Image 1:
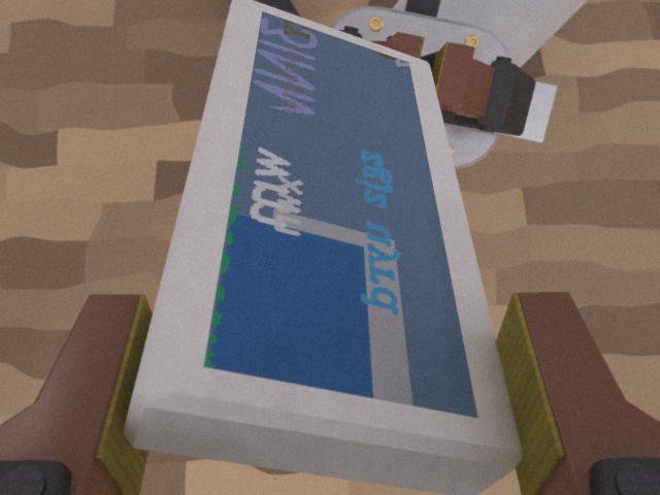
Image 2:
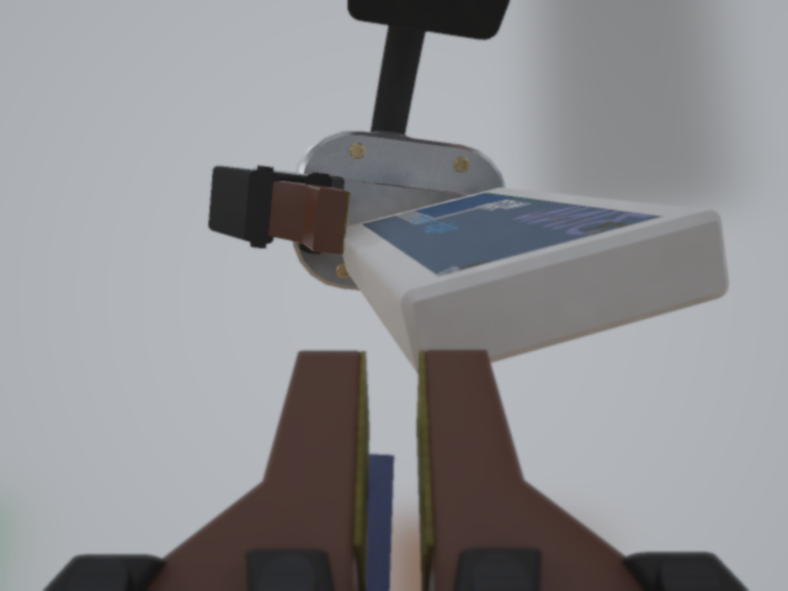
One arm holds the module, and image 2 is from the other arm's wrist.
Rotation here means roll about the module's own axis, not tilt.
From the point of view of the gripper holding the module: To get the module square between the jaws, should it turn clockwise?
no
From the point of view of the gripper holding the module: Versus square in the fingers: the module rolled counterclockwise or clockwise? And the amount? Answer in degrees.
20° clockwise
